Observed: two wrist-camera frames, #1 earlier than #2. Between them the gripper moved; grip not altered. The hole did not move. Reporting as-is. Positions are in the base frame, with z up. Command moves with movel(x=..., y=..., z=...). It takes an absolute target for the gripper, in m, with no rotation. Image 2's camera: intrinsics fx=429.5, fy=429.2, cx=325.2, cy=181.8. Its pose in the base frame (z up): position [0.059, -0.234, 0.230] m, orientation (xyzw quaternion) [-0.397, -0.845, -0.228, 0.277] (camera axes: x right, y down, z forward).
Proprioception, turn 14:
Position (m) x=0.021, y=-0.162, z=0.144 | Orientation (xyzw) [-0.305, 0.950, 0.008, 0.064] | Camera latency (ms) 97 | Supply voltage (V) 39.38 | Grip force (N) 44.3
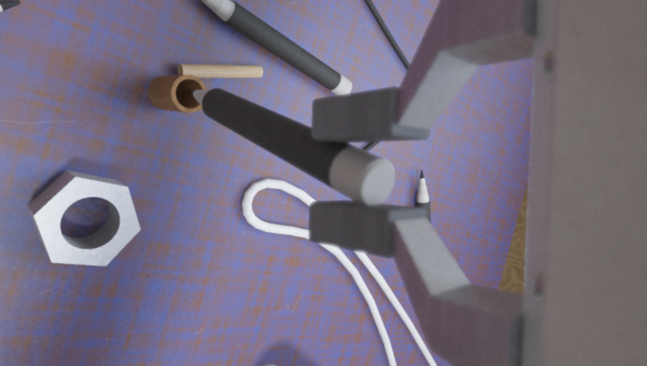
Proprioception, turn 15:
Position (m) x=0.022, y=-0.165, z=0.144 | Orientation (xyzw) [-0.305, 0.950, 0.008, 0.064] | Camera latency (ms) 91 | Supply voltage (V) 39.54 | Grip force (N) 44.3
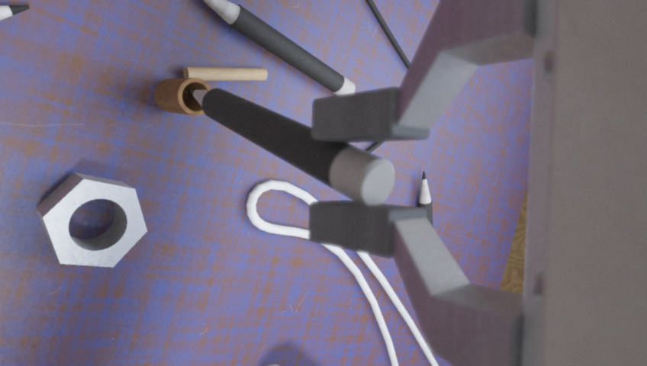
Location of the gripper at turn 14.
x=0.021, y=-0.162, z=0.144
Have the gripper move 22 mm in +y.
movel(x=0.022, y=-0.143, z=0.144)
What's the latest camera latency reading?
91 ms
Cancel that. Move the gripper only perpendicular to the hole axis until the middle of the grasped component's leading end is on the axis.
movel(x=0.021, y=-0.160, z=0.144)
